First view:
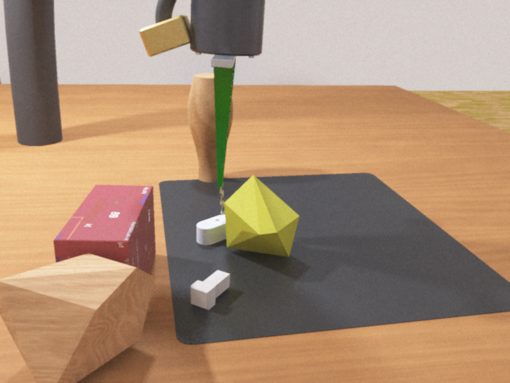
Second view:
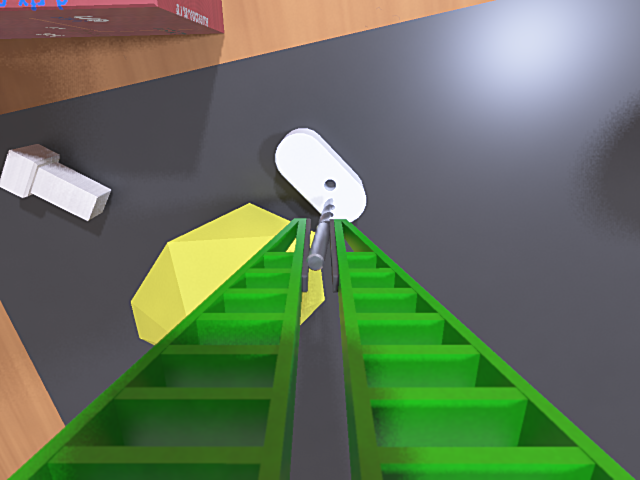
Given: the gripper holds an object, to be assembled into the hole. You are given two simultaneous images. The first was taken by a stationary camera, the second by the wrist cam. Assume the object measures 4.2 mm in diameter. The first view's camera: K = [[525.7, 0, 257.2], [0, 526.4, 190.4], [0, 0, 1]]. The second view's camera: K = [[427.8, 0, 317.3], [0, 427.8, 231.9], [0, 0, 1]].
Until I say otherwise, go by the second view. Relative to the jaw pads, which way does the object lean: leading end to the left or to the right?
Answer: Right

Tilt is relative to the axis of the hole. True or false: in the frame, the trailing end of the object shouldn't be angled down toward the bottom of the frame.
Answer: False

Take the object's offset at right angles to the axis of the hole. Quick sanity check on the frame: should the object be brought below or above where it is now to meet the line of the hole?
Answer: Above

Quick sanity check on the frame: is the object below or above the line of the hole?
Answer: Below
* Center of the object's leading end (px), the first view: (222, 213)
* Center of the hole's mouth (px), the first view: (217, 220)
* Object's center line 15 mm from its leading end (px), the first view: (222, 199)
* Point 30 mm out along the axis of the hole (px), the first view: (217, 190)
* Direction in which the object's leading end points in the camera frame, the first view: [0.02, 0.91, 0.40]
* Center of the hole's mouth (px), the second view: (330, 185)
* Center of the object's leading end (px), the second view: (330, 203)
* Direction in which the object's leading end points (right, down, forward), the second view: [0.08, -0.29, 0.95]
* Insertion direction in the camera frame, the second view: [0.03, -0.34, 0.94]
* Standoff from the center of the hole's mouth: 6.5 mm
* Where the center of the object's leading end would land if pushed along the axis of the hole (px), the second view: (330, 198)
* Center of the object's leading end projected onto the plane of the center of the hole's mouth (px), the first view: (222, 220)
